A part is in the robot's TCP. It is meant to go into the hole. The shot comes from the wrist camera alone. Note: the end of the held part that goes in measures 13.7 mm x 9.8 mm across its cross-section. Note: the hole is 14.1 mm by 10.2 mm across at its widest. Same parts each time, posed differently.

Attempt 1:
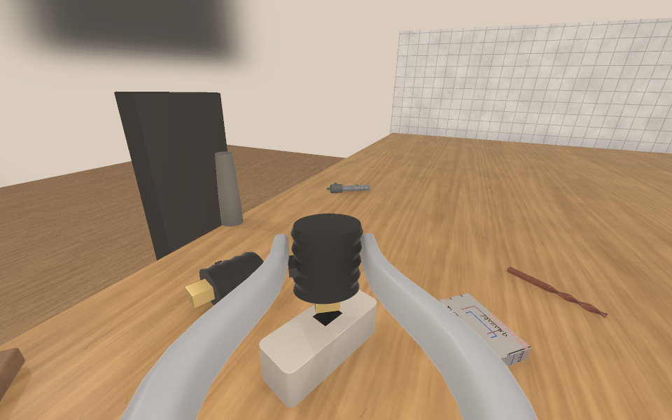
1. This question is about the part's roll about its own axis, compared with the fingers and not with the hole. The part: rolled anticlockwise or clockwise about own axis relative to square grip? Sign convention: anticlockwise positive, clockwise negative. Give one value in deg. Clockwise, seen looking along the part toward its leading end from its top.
8
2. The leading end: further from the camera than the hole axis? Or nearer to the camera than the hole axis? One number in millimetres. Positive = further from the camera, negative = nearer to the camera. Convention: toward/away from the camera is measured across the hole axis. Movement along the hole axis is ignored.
-2
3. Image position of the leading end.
(326, 306)
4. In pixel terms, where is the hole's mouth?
(327, 314)
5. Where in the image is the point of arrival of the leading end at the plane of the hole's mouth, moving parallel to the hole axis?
(326, 316)
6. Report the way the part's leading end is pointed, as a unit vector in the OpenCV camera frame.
[-0.02, 0.92, 0.38]

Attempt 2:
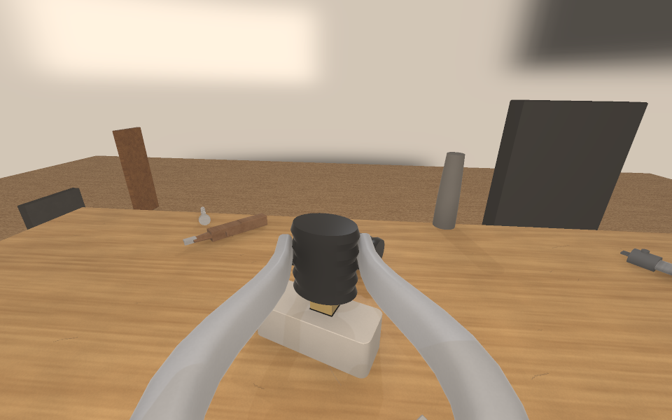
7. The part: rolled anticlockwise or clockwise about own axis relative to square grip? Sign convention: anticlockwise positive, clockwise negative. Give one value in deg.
-28
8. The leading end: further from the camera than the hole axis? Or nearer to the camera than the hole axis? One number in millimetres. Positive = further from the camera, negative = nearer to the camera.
0
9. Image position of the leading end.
(324, 306)
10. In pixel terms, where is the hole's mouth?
(324, 307)
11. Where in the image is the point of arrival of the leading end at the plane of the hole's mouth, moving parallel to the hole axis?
(324, 306)
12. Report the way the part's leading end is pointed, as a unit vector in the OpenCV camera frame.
[-0.01, 0.93, 0.37]

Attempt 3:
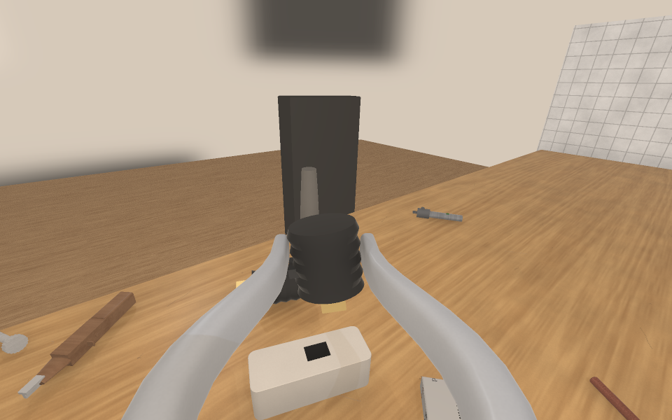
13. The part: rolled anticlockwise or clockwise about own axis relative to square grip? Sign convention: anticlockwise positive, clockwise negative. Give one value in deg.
1
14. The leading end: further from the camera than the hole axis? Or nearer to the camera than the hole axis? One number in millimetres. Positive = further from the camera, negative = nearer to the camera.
0
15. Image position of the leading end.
(333, 306)
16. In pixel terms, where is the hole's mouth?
(317, 351)
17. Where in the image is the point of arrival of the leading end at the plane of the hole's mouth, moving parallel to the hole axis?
(332, 350)
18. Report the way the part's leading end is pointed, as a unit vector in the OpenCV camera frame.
[0.11, 0.92, 0.37]

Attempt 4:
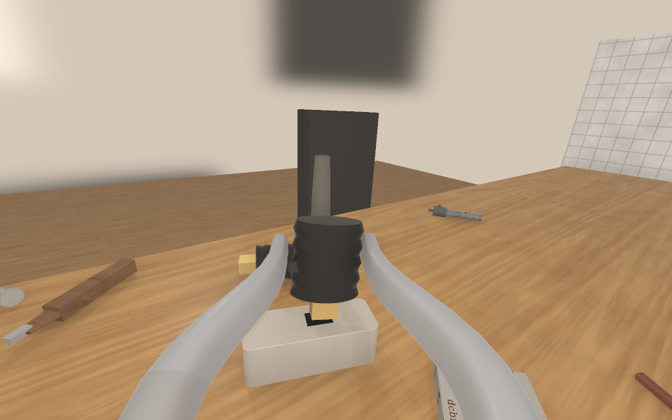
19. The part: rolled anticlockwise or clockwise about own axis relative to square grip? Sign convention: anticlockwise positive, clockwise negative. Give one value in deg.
9
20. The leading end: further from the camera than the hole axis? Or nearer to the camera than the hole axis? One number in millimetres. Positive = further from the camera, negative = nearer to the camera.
-4
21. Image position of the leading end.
(322, 315)
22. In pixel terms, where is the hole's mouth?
(318, 317)
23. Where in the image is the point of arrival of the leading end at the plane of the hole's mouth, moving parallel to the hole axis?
(322, 323)
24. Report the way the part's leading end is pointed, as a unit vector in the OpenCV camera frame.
[-0.08, 0.99, 0.14]

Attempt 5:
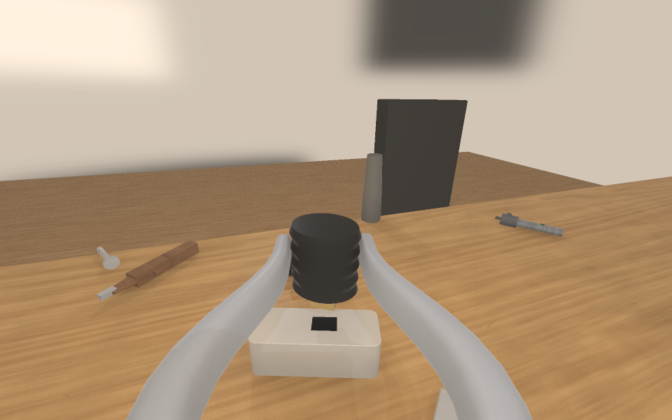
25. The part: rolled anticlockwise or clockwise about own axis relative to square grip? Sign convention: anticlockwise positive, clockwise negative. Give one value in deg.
-15
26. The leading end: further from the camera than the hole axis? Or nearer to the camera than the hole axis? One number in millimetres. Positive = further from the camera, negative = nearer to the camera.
6
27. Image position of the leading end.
(324, 303)
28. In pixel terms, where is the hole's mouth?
(324, 323)
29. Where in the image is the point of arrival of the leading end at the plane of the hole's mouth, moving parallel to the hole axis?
(324, 316)
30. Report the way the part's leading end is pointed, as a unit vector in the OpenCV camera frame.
[-0.02, 0.89, 0.45]
